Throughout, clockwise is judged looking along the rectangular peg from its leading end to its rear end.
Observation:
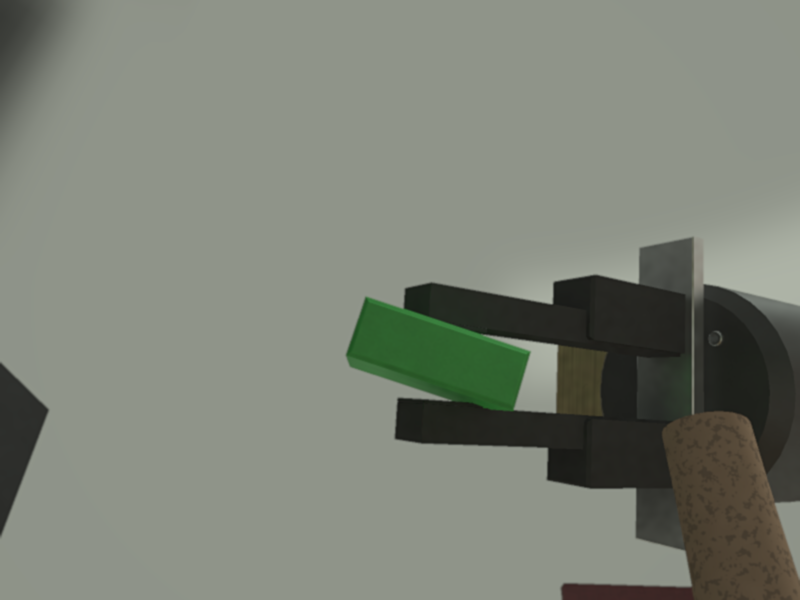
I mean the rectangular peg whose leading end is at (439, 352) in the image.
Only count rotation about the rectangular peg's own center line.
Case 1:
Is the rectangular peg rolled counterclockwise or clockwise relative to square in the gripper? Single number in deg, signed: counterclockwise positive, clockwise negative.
-14

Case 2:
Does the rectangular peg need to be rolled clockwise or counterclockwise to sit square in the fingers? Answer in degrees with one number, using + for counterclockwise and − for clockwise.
14
